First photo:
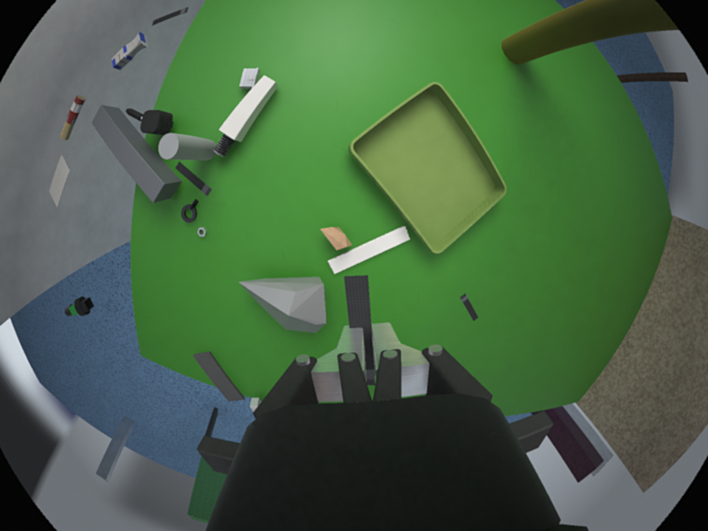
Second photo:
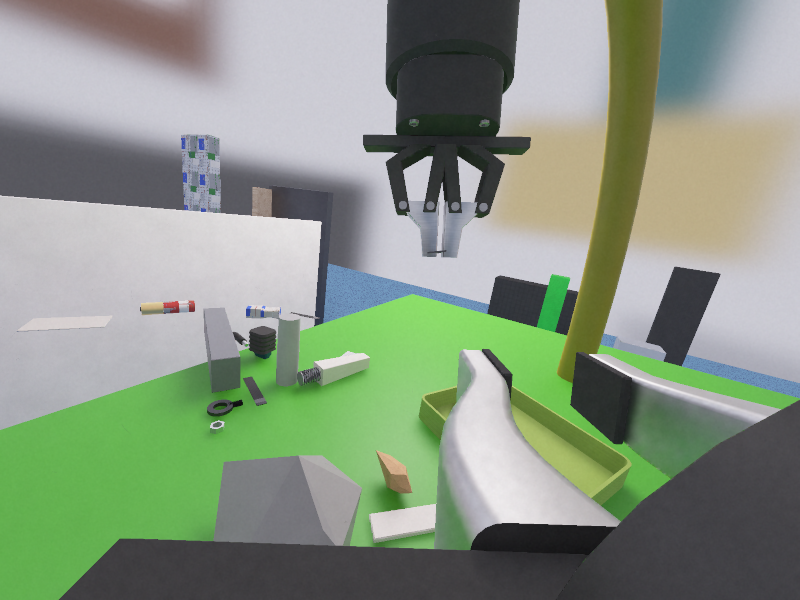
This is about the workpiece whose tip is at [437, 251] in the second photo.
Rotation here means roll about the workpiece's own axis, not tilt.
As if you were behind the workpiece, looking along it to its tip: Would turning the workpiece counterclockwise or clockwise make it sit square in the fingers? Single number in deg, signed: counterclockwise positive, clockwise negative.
8
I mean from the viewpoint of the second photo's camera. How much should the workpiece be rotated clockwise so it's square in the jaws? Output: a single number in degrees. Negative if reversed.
8
